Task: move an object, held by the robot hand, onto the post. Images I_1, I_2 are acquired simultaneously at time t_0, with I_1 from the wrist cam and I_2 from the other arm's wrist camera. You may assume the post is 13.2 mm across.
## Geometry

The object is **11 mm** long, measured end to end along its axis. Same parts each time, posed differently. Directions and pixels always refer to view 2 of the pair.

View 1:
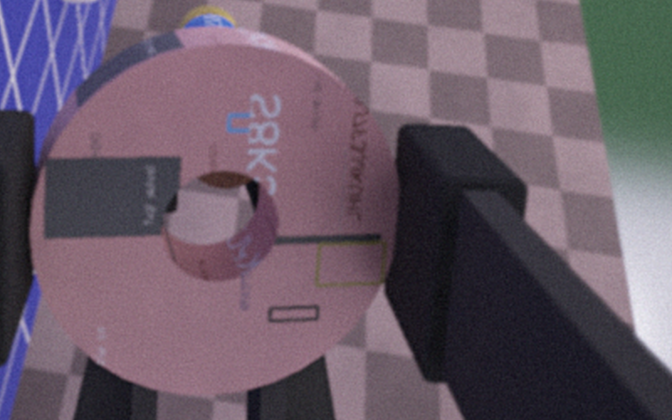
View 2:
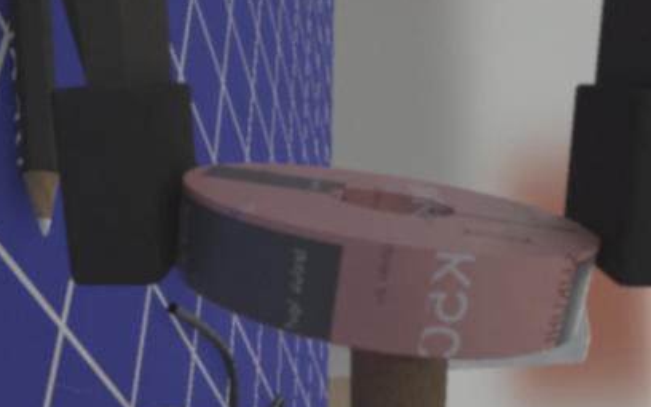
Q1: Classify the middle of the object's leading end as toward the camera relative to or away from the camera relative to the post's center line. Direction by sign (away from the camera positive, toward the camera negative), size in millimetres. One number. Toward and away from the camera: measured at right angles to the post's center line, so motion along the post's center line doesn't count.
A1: -4
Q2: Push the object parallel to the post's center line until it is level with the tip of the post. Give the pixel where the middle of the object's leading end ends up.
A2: (376, 354)
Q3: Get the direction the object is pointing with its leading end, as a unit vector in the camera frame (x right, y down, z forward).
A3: [-0.14, 0.93, 0.35]

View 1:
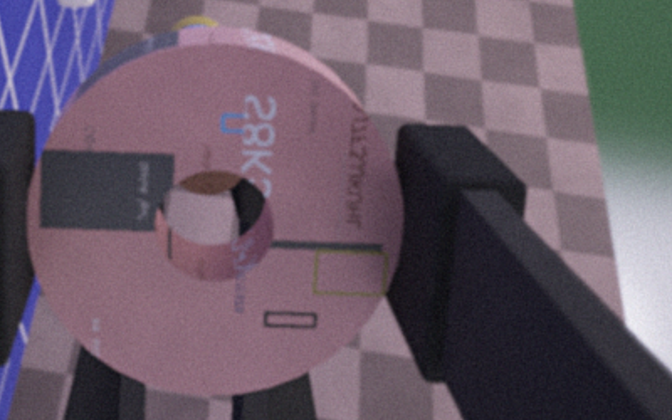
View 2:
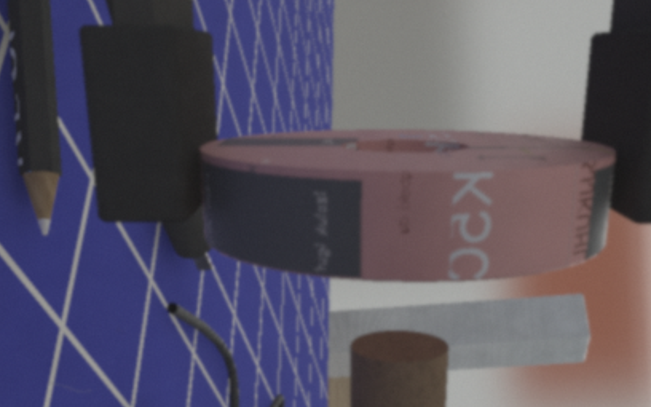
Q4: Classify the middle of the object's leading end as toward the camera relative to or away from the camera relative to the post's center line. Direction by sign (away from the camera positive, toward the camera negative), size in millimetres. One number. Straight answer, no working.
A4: 0
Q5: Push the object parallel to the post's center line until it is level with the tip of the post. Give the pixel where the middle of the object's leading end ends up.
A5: (399, 345)
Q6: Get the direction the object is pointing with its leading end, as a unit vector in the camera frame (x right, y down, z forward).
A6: [0.00, 0.94, 0.35]

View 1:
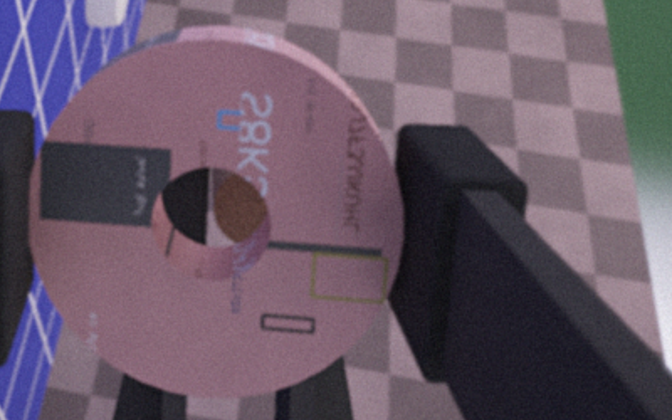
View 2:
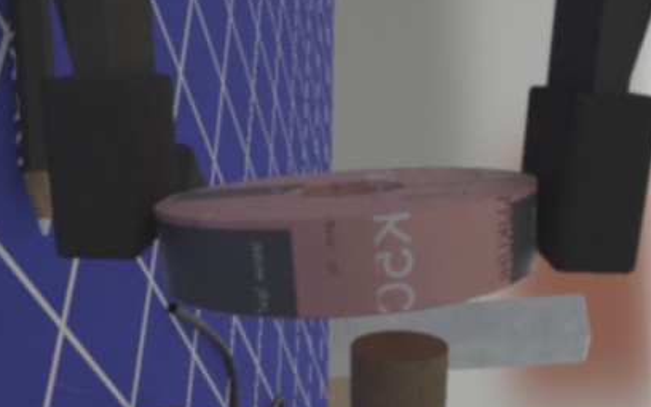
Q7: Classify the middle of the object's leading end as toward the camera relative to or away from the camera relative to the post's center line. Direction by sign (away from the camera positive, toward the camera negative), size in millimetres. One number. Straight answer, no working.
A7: +5
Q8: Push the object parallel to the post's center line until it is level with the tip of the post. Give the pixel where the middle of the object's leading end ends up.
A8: (349, 332)
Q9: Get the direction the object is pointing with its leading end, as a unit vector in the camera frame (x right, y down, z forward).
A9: [0.07, 0.94, 0.32]

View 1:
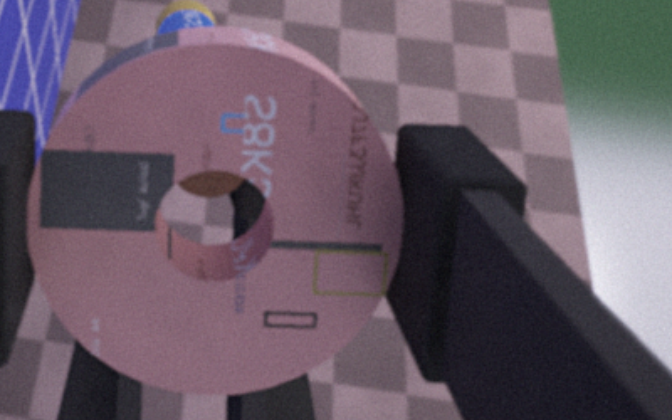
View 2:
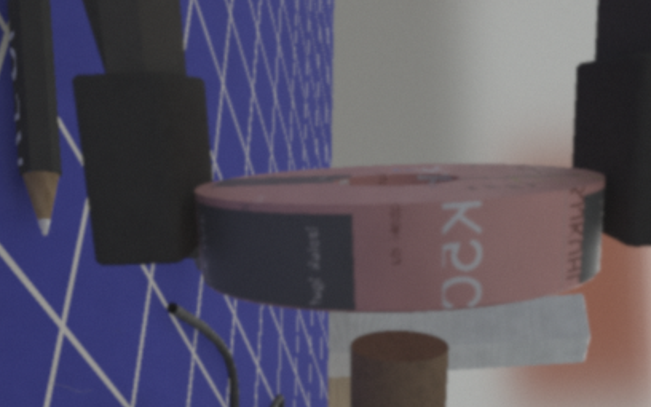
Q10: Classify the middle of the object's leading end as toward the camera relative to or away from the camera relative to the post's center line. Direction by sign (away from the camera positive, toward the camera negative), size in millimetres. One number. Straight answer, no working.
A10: -1
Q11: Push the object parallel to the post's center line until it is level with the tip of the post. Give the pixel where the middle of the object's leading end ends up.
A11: (396, 347)
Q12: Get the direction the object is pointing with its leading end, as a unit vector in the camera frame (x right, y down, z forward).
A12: [0.04, 0.95, 0.31]

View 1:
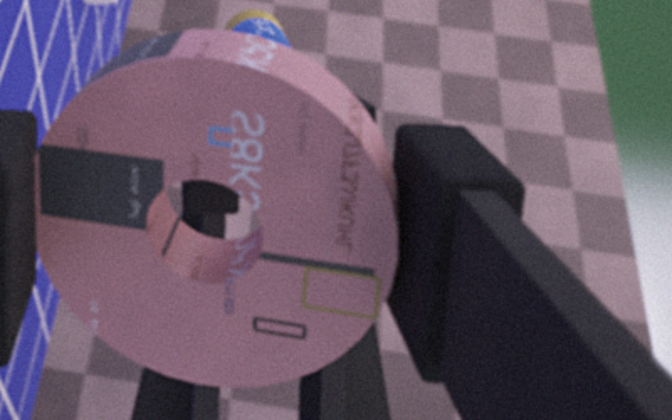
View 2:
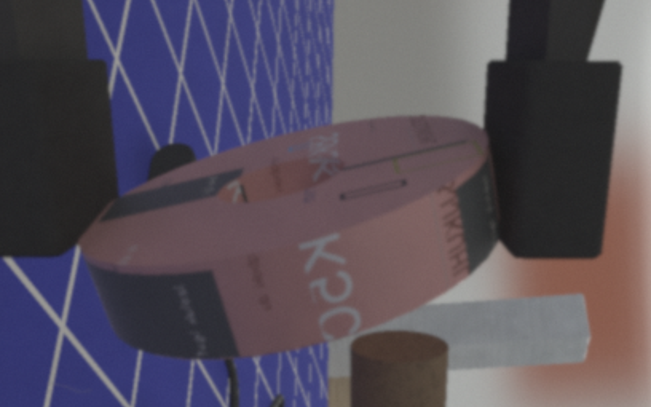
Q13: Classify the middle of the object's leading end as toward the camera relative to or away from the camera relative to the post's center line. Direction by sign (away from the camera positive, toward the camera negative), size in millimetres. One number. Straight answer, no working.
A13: -2
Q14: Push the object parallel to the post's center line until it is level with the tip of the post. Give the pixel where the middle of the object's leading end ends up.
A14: (304, 350)
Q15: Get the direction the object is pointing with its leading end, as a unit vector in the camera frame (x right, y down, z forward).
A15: [0.22, 0.86, 0.46]
